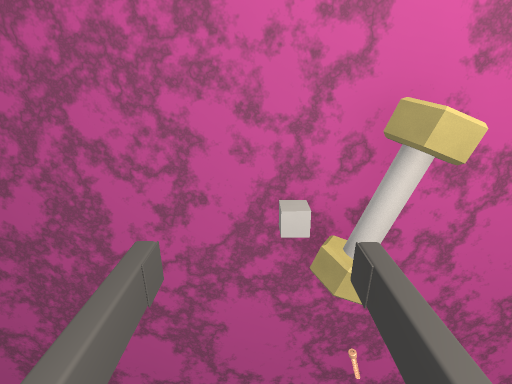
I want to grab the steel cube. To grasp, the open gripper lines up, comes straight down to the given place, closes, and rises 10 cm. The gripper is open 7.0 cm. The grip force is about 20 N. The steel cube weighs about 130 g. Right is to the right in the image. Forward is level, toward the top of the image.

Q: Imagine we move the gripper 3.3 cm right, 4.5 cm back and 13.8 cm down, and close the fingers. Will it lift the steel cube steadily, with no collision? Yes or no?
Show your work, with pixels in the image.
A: Open fingertips: [255, 212] and [332, 213]
Their height above the table: 1.2 cm
Way in: clear.
The fingers overlap it by 1.4 cm from their tips.
Width at the pads: 2.5 cm
Once gripped, the pads press on it head-on.
Weight: about 130 g
Center of mass: [293, 218], 0.7 cm horizontally from the middle of where it's gripped
The pads can hold that.
Answer: Yes

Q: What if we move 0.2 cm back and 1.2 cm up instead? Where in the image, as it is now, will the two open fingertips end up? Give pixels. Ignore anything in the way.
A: [149, 288] and [364, 289]

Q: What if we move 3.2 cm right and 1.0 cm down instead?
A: [249, 245] and [424, 246]

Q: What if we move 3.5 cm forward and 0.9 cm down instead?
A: [157, 160] and [357, 161]

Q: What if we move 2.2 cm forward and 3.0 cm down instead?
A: [178, 177] and [336, 178]

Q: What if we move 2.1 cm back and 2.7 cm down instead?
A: [185, 263] and [329, 264]

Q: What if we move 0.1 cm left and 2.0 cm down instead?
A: [173, 233] and [335, 234]
